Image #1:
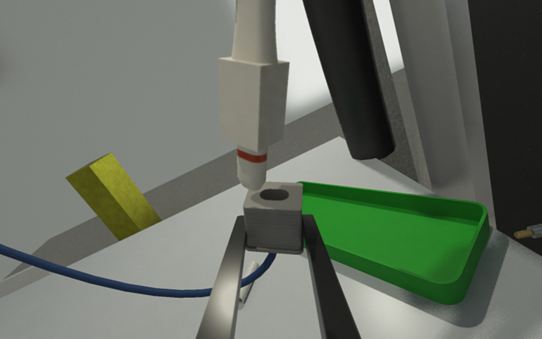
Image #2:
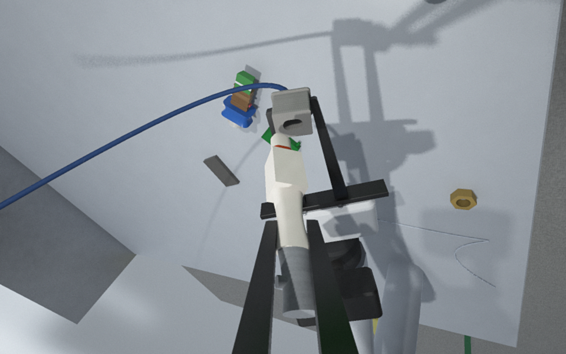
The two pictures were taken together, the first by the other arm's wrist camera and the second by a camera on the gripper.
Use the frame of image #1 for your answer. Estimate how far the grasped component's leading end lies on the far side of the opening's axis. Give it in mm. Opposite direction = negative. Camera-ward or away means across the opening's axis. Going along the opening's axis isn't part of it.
-1
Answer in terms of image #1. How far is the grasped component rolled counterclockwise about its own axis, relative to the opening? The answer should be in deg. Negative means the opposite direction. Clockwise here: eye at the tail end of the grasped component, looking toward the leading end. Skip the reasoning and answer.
-29
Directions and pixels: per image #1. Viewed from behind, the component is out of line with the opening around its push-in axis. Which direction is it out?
Clockwise
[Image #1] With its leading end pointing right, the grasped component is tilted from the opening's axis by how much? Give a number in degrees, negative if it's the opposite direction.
-6
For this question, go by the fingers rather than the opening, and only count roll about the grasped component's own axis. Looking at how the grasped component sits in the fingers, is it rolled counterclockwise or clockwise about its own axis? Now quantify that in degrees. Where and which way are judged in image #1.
Clockwise, 21°
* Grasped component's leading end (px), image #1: (251, 185)
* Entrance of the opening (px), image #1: (274, 194)
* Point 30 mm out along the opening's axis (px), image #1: (271, 134)
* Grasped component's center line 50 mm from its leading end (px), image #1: (254, 65)
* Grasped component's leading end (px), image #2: (279, 137)
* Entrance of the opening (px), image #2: (292, 124)
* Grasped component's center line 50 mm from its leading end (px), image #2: (286, 192)
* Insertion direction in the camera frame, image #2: [0.00, -0.74, 0.67]
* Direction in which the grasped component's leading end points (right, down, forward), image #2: [-0.09, -0.71, 0.70]
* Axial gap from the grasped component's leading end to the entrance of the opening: 7 mm
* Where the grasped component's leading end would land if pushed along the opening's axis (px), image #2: (280, 130)
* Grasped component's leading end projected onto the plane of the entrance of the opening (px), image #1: (252, 198)
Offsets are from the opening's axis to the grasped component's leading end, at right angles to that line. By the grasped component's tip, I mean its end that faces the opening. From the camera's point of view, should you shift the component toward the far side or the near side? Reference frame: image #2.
The near side
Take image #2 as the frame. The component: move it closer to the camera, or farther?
Closer
